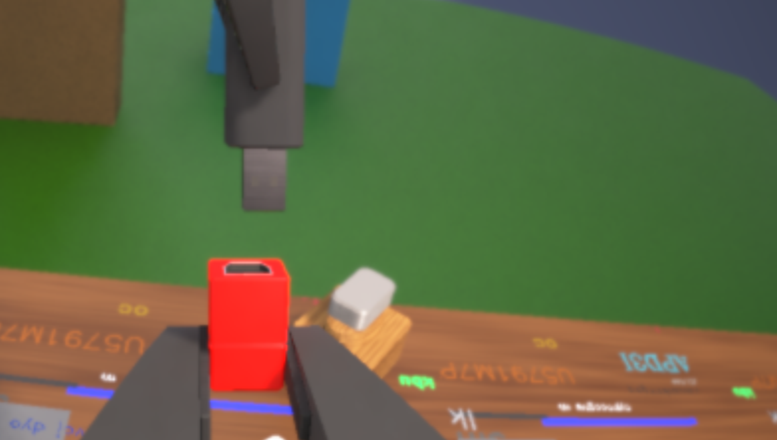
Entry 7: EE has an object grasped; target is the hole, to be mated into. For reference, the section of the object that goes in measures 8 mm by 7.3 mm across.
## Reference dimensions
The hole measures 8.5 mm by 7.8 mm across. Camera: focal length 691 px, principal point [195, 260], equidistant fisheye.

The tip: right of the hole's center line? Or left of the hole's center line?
right
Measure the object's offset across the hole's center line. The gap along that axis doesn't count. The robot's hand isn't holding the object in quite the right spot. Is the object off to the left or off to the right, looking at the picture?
It's off to the right.
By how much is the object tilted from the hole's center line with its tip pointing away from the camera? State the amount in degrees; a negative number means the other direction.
0
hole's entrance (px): [247, 268]
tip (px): [262, 207]
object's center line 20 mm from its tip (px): [264, 104]
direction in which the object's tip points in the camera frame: [0.00, 0.97, 0.25]
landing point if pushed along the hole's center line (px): [261, 269]
